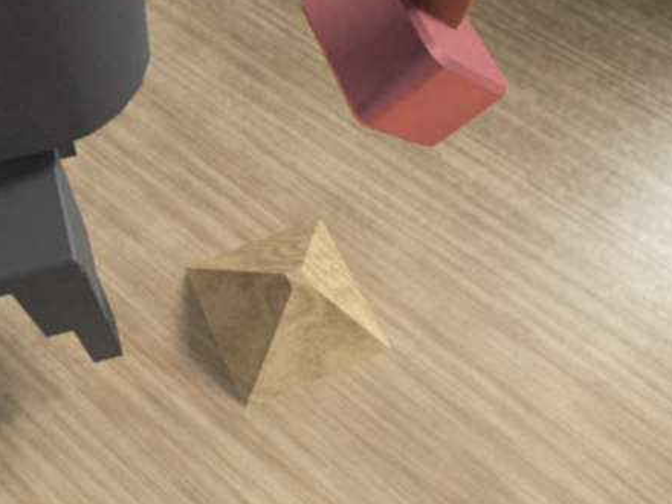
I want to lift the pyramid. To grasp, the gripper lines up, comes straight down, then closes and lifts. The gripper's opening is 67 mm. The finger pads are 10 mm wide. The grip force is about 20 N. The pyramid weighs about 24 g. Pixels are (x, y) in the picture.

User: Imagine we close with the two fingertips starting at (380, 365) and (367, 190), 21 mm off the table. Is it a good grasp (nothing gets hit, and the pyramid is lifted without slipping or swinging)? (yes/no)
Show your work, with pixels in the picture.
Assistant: Way in: clear.
Between the pads: nothing. They close 8 mm short of it.
Answer: no
